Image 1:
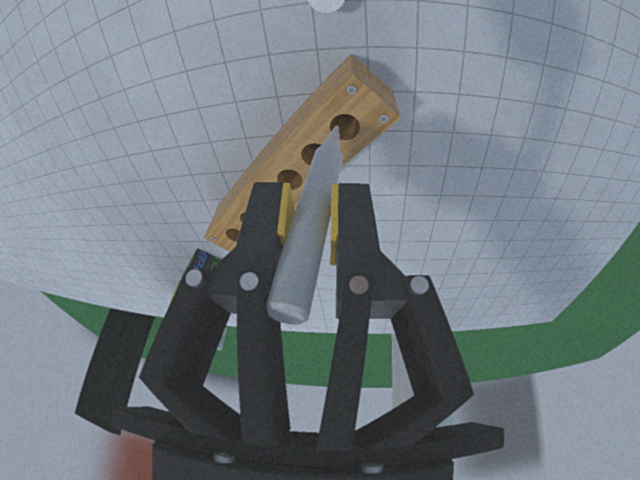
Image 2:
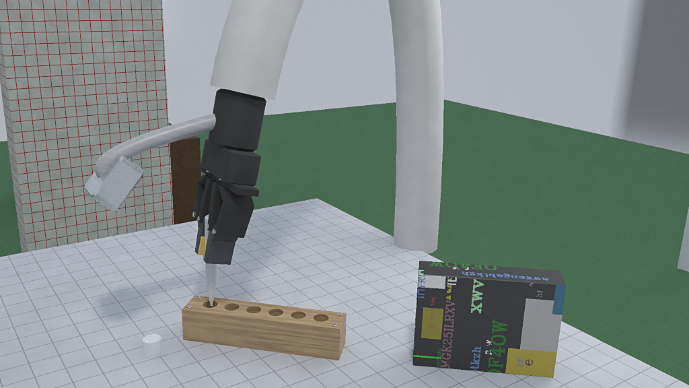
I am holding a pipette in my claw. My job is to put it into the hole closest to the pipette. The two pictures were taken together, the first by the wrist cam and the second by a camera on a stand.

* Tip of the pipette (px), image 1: (336, 127)
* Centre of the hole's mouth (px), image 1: (344, 127)
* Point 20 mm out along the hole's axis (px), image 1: (343, 150)
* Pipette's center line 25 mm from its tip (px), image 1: (328, 157)
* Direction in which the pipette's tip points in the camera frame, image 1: [0.16, -0.74, 0.65]
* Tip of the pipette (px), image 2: (211, 305)
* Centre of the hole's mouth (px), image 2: (210, 304)
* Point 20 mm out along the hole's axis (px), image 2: (209, 285)
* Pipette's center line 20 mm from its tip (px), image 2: (211, 287)
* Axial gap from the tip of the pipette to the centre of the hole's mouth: 0.2 mm
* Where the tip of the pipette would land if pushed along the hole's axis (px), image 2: (211, 305)
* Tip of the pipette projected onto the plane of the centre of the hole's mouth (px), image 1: (336, 127)

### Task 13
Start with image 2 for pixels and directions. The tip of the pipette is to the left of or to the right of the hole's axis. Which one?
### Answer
Right

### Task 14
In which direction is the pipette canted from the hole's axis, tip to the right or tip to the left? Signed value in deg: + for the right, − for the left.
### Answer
-2

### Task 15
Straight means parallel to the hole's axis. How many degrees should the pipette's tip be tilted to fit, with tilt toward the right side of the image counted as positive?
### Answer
2°

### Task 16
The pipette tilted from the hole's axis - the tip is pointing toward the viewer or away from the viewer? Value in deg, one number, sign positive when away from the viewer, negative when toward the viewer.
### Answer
5

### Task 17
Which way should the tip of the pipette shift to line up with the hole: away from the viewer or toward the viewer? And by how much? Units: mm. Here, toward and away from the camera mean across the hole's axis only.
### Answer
3.5 mm away

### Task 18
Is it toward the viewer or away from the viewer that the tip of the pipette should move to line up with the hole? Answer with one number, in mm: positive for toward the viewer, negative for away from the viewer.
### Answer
-3.5
